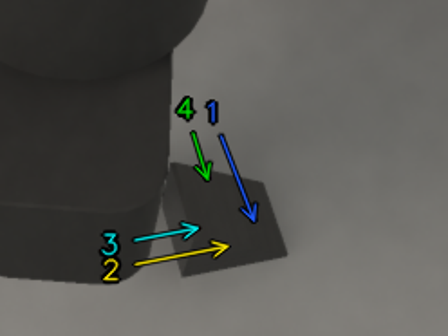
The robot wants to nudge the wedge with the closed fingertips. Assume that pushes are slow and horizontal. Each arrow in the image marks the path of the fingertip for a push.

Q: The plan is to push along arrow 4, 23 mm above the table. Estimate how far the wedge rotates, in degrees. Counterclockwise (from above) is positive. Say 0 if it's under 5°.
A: 0
